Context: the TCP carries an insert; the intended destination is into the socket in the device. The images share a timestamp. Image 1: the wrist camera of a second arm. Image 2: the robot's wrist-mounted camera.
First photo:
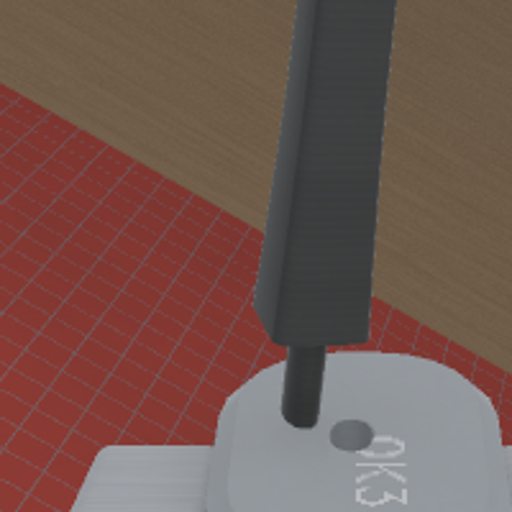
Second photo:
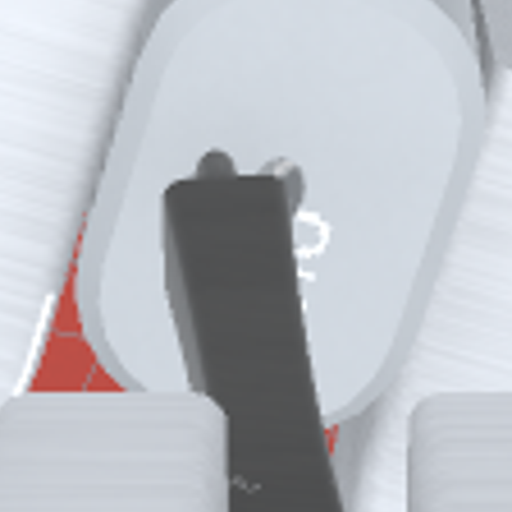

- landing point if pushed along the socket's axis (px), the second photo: (216, 172)
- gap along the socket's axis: 1.2 mm
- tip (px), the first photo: (299, 415)
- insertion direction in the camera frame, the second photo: [0.00, -0.29, 0.96]
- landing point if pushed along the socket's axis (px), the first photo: (299, 431)
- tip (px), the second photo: (215, 181)
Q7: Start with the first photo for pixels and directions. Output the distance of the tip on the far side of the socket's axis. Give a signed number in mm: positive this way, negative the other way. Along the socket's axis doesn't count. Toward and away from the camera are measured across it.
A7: 0.5
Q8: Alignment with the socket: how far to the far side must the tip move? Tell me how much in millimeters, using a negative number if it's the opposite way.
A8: -0.5
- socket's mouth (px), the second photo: (275, 195)
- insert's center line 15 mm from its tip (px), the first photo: (322, 212)
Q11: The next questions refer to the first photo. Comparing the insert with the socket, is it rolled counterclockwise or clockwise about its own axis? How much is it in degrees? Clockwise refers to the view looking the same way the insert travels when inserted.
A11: 17° counterclockwise
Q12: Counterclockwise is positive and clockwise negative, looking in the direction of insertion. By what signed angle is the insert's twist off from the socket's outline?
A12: +17°
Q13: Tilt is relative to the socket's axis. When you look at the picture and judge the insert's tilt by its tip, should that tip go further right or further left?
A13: The tip should go further right.
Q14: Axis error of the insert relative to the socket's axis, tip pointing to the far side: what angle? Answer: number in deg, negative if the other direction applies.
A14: 0
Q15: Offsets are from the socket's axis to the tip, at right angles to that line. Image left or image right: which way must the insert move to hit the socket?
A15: Image right
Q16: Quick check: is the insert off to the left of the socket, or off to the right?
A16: It's off to the left.
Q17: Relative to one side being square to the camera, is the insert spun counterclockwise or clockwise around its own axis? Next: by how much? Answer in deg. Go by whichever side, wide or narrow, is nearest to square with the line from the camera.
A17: 19° counterclockwise
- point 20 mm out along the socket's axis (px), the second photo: (270, 356)
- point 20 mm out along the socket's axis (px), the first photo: (350, 159)
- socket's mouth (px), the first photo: (351, 434)
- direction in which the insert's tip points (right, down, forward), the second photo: [-0.11, -0.32, 0.94]
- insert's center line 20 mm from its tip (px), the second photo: (247, 352)
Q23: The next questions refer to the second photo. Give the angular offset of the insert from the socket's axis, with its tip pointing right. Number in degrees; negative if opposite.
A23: -6
